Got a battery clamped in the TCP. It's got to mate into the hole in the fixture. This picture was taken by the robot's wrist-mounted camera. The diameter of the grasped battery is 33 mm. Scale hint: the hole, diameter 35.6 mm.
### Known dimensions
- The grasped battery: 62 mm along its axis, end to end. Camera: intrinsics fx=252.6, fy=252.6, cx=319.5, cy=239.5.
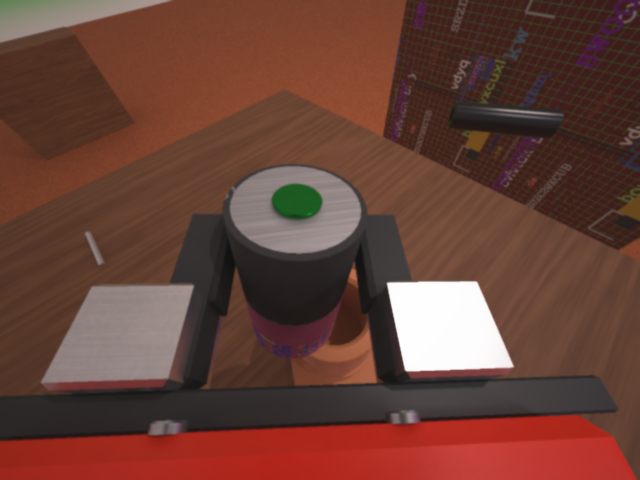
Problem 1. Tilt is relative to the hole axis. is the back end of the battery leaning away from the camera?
yes
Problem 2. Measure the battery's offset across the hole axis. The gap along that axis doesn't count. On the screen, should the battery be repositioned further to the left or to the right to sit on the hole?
It should be repositioned further to the right.
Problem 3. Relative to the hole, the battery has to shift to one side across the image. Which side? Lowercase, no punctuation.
right
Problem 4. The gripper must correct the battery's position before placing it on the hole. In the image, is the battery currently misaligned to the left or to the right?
To the left
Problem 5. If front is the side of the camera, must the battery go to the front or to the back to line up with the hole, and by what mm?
To the back, 8.9 mm.
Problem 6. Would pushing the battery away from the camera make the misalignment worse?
No
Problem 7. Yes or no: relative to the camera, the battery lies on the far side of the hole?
No
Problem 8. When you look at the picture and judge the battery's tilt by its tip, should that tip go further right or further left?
The tip should go further right.
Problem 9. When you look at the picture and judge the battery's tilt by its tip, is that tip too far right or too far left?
The tip is too far left.
